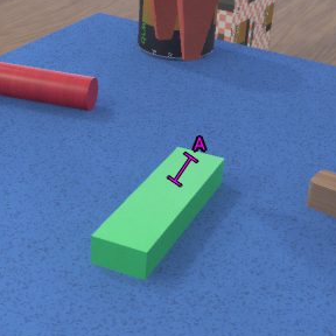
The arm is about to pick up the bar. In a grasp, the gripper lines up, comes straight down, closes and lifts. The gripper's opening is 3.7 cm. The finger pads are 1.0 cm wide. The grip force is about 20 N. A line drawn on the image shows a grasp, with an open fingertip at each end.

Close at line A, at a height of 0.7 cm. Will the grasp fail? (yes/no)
yes
